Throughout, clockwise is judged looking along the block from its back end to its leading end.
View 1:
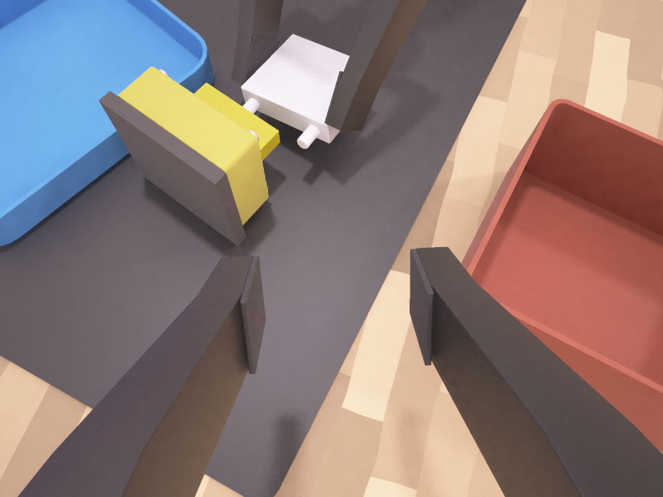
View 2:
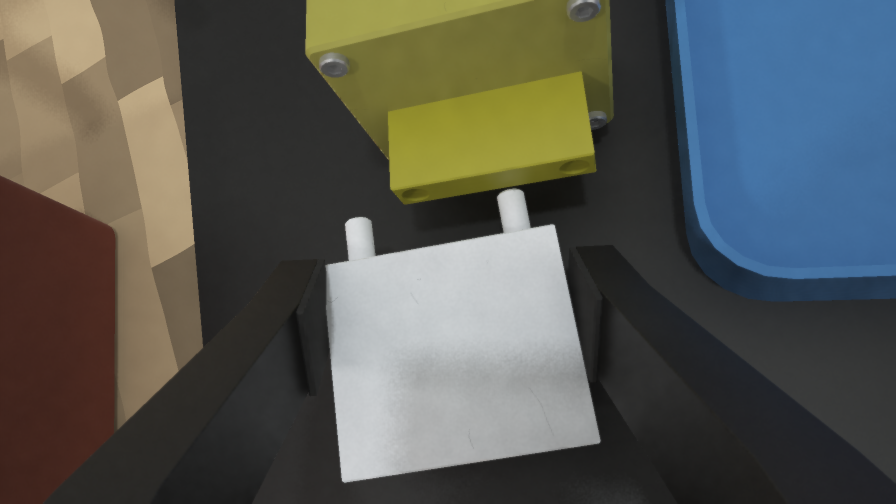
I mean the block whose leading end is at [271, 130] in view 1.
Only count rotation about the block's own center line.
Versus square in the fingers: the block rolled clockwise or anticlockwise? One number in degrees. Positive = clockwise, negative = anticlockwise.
-6.1
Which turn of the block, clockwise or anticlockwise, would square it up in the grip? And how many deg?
6.1° clockwise
